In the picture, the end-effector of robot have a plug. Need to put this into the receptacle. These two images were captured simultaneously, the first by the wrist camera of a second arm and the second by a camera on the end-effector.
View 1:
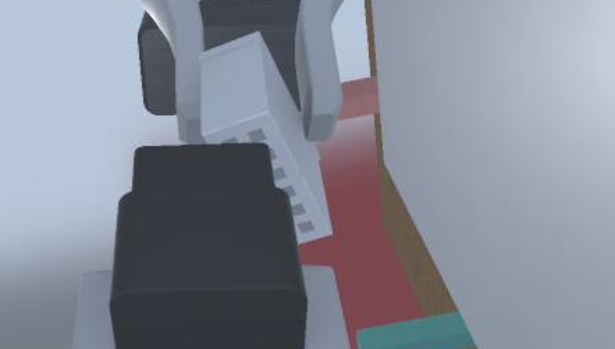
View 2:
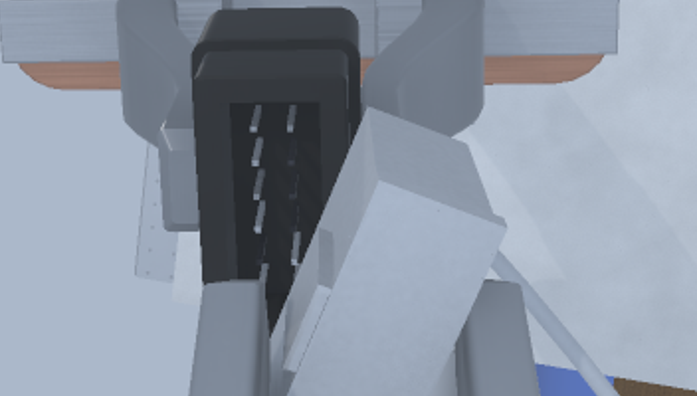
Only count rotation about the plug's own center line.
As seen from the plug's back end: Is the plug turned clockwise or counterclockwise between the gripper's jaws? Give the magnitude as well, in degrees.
clockwise, 23°
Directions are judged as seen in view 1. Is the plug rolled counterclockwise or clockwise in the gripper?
counterclockwise
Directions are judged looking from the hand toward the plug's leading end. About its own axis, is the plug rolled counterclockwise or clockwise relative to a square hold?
clockwise
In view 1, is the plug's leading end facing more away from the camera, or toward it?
toward
